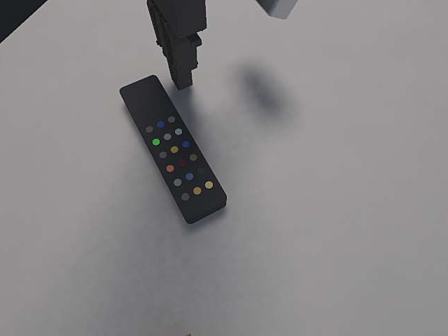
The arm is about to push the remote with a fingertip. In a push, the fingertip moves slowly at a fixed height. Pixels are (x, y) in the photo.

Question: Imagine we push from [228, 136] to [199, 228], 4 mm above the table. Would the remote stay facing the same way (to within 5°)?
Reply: No.
